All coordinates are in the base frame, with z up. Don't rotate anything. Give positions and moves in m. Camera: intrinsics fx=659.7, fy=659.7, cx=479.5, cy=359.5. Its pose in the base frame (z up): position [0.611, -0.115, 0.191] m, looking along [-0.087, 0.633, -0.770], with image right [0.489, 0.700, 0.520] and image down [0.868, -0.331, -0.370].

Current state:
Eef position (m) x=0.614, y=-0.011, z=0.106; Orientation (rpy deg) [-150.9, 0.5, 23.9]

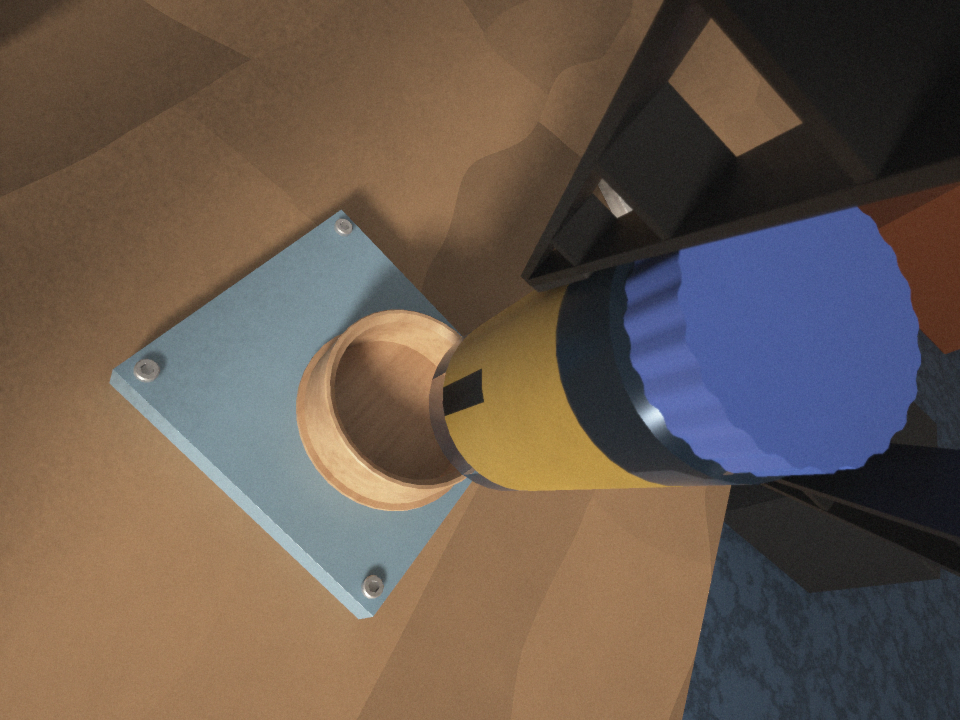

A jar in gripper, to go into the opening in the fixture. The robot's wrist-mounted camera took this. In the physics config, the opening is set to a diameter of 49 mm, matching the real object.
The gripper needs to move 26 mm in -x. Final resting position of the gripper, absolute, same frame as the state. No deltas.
x=0.588, y=-0.011, z=0.106

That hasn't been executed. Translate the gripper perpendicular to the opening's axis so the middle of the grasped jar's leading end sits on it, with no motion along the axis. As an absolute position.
x=0.598, y=-0.023, z=0.106
